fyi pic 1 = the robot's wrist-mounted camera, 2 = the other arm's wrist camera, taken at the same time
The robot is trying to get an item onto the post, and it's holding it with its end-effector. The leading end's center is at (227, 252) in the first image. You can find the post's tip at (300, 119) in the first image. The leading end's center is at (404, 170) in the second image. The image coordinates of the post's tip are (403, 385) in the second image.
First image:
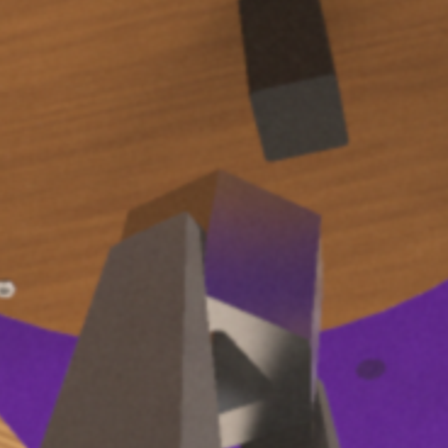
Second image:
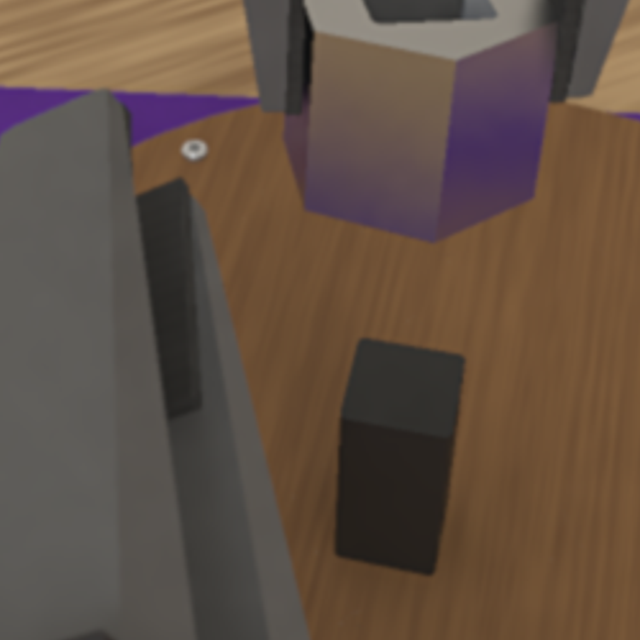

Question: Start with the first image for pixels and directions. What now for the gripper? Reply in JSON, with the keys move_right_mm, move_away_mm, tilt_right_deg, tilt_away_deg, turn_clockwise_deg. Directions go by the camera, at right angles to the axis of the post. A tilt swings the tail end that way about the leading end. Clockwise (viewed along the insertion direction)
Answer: {"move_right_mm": 12.2, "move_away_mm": -4.4, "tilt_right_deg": 10, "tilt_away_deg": -1, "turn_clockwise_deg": 21}
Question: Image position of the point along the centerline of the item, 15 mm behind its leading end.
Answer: (214, 334)
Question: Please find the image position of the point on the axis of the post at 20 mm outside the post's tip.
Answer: (314, 206)
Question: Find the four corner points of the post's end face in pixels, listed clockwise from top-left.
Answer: (247, 93), (336, 73), (350, 145), (265, 163)
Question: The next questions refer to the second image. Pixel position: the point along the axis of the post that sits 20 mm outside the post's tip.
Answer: (413, 264)
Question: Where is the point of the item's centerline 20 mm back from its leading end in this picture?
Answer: (420, 11)
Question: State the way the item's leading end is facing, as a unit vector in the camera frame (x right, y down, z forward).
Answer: [0.02, 0.84, 0.55]
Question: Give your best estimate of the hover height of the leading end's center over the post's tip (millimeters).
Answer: 22 mm
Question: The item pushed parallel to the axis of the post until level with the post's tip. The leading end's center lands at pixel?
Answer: (394, 303)
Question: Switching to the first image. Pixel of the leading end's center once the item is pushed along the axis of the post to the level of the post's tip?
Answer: (219, 155)
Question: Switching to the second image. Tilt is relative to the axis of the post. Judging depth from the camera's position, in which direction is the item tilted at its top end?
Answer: Away from the camera's position
